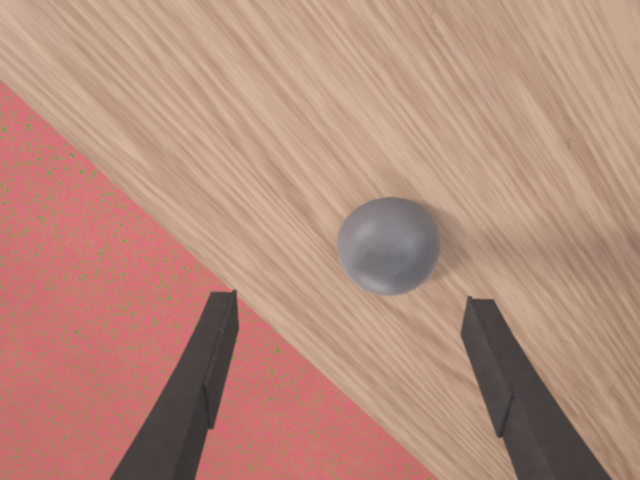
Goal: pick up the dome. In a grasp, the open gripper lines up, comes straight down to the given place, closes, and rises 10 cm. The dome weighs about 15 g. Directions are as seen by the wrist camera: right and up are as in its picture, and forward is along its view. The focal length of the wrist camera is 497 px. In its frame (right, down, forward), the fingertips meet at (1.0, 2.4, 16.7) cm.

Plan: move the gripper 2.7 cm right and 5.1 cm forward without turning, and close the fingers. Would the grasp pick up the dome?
No.

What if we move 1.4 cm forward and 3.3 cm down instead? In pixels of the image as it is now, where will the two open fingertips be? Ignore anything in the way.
(244, 393) and (452, 399)

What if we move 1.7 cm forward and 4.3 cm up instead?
(245, 186) and (450, 191)

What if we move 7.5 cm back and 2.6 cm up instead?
(172, 225) and (579, 236)

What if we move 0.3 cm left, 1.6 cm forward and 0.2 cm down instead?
(236, 307) and (442, 312)

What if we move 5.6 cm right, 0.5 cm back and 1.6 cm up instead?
(405, 262) and (638, 268)

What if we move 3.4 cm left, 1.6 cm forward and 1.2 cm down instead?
(154, 335) and (359, 341)

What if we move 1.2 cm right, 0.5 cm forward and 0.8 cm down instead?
(276, 328) and (494, 334)

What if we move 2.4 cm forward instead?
(248, 300) and (445, 305)
